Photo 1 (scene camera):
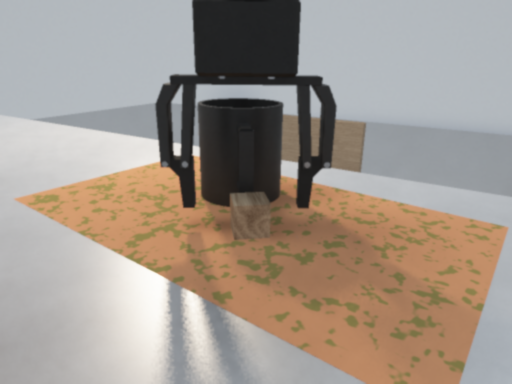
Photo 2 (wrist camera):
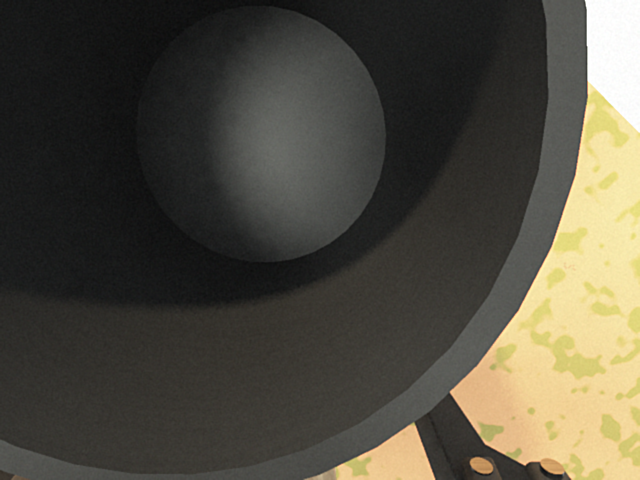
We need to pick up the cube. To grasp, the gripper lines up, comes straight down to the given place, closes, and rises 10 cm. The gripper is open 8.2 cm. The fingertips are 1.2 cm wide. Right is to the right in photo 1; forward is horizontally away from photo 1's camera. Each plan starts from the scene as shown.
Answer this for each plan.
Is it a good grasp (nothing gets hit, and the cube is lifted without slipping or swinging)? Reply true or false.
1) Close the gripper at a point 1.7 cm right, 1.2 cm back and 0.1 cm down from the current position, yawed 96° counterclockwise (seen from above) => false
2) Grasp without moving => true
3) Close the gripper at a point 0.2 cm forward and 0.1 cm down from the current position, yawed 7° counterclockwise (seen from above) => true
